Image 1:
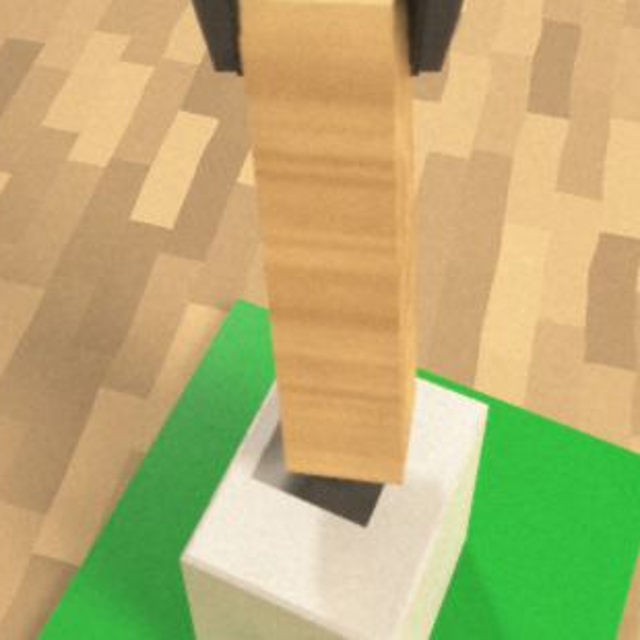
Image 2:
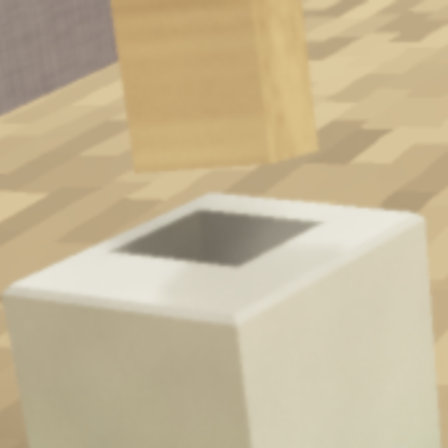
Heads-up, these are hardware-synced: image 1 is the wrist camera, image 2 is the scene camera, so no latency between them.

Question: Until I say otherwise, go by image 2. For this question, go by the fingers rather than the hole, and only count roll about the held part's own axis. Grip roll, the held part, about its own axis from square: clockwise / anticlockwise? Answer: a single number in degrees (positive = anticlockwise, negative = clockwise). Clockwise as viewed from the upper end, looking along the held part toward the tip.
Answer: -9.9

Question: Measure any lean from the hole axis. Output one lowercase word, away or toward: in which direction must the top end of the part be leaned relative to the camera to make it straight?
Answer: toward

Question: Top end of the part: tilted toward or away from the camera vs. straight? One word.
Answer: away

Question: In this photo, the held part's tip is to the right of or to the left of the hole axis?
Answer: Right

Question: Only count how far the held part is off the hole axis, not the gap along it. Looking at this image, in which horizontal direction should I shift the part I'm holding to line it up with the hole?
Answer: To the left.

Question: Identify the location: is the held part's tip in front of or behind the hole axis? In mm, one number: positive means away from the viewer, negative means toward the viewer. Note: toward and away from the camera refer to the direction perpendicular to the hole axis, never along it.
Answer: -3.7

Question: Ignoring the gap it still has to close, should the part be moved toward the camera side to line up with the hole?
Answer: No

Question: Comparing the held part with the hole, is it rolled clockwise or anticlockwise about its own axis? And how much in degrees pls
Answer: Anticlockwise, 14.4 deg
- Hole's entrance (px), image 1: [333, 447]
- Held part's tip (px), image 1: [353, 429]
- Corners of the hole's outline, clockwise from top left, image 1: [302, 374], [413, 419], [366, 528], [249, 477]
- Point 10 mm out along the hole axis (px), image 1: [333, 423]
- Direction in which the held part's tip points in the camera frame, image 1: [0.06, 0.83, 0.56]
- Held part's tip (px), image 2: [228, 161]
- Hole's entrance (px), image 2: [217, 236]
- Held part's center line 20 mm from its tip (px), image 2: [212, 27]
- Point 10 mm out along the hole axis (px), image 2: [210, 175]
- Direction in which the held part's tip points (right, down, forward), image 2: [0.09, 0.95, 0.31]
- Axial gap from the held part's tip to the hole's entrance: 12.8 mm
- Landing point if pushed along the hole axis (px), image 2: [238, 241]
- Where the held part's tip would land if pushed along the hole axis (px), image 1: [352, 461]
